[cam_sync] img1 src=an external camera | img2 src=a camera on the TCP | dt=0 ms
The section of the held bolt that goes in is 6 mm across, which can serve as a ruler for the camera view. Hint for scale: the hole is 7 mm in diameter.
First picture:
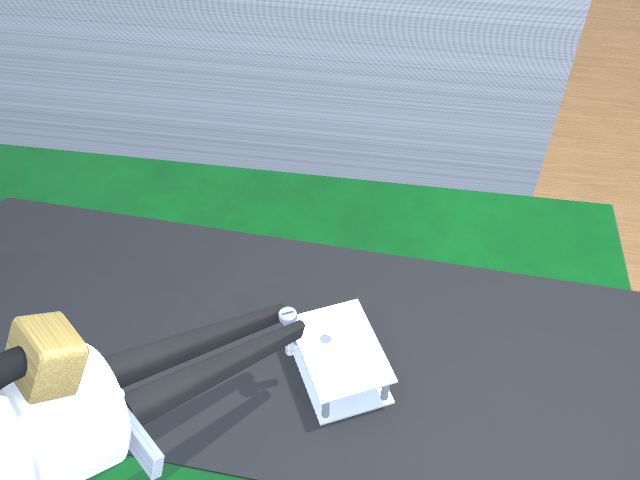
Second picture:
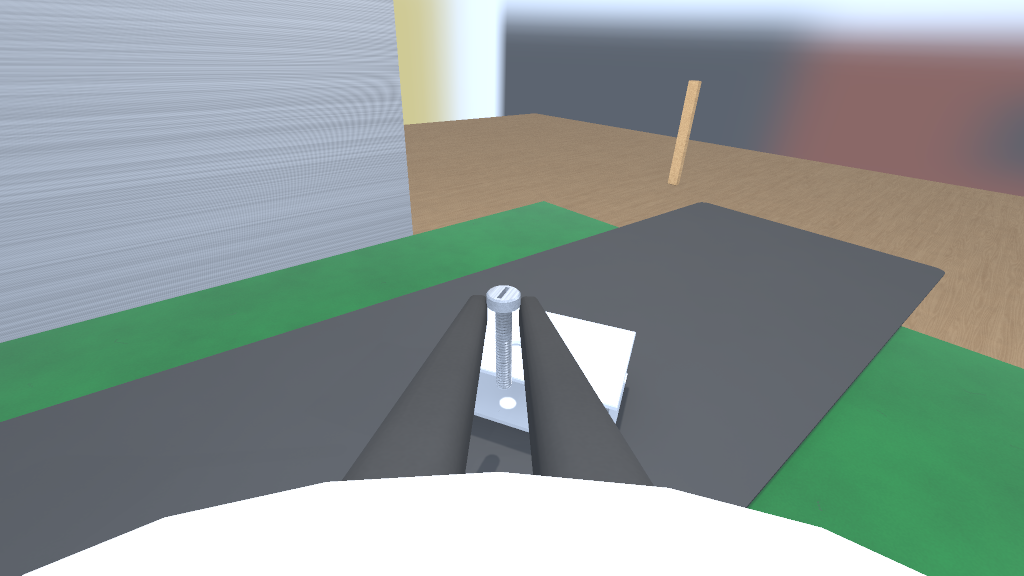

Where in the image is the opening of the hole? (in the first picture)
(325, 337)
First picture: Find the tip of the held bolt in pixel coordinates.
(289, 352)
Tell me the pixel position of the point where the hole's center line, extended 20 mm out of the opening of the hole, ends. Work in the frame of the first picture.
(325, 319)
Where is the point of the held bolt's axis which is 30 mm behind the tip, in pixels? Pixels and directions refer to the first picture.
(288, 323)
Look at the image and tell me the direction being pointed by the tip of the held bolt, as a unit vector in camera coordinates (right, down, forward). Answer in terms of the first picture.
[0.01, 0.72, 0.70]
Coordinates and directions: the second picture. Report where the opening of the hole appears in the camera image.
(516, 346)
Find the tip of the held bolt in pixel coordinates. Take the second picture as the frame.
(504, 384)
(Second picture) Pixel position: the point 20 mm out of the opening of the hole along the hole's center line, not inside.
(518, 307)
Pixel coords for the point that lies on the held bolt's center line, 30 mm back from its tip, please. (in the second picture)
(503, 317)
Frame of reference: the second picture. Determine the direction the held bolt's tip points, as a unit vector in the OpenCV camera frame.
[0.00, 0.87, 0.48]
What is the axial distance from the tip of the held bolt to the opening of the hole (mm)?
1.8 mm
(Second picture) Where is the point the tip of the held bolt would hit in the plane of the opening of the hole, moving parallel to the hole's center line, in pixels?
(504, 388)
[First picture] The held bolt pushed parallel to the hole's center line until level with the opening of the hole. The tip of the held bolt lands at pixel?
(290, 354)
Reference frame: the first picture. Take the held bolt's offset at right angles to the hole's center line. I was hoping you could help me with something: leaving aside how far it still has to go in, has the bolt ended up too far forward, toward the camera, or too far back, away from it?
forward
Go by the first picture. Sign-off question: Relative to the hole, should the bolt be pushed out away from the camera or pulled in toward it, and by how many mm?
Out away from the camera, 13.0 mm
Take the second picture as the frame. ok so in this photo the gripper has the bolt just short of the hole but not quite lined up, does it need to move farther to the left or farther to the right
farther to the right
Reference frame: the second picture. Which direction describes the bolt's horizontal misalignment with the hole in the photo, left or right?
Left
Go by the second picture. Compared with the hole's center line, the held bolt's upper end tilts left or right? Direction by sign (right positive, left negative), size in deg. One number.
-2
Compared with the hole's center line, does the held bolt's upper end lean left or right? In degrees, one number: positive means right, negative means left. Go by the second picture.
-2
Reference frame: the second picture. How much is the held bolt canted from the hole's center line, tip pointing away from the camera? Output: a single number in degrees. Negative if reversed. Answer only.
0
